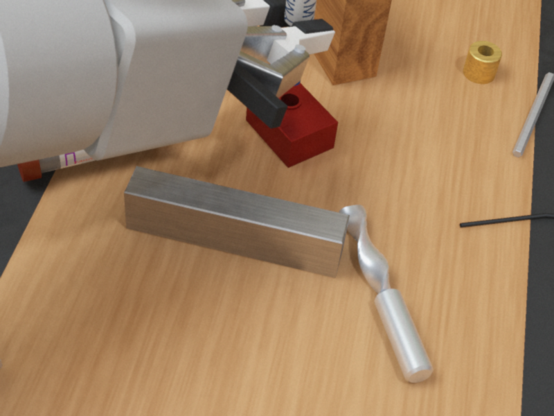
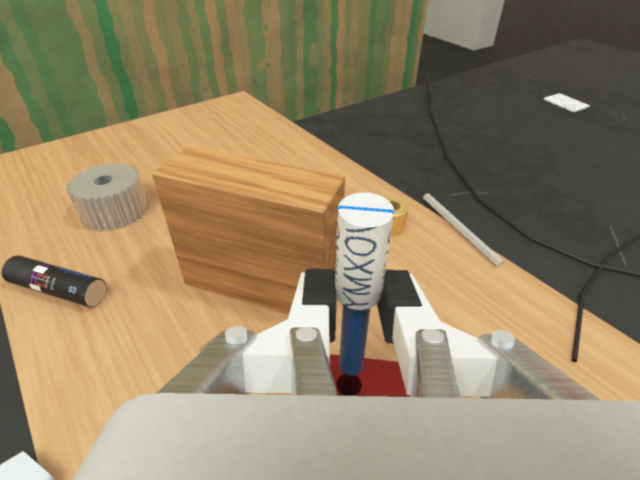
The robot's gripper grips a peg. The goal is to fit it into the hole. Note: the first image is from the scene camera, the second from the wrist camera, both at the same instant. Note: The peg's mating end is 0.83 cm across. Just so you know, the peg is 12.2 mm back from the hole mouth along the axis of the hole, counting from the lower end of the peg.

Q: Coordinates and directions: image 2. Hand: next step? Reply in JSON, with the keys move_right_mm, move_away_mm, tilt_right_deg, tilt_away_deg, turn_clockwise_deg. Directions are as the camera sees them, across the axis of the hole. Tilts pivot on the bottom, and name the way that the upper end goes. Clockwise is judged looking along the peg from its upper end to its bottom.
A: {"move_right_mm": 0.0, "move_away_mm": 0.1, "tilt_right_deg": 0, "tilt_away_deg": 0, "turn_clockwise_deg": 0}
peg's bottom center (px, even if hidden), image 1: (292,81)
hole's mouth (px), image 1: (289,99)
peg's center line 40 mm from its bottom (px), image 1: (299,14)
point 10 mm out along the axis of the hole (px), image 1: (291,84)
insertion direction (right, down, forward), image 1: [-0.08, 0.65, 0.75]
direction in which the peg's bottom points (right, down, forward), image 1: [-0.08, 0.65, 0.75]
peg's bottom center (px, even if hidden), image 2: (350,365)
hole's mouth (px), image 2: (349,384)
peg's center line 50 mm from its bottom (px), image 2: (361,259)
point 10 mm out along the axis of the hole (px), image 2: (350,369)
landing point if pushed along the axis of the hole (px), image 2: (349,384)
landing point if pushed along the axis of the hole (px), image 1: (289,100)
